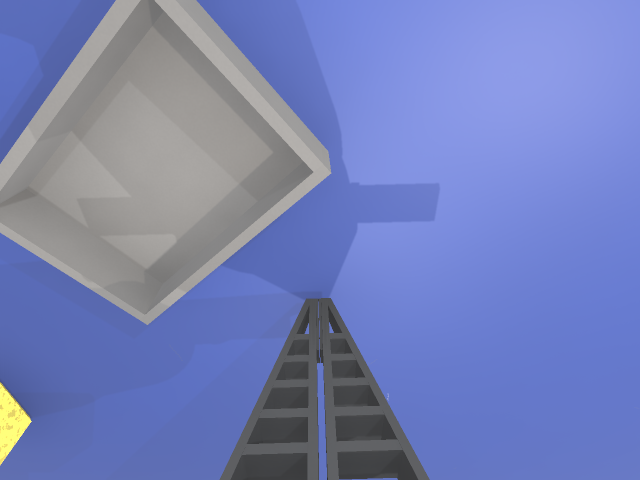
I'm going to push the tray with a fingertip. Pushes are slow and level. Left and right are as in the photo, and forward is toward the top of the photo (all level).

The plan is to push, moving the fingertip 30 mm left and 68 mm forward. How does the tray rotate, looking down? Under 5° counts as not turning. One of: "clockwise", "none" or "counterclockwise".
counterclockwise

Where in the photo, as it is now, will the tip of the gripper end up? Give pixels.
[235, 166]
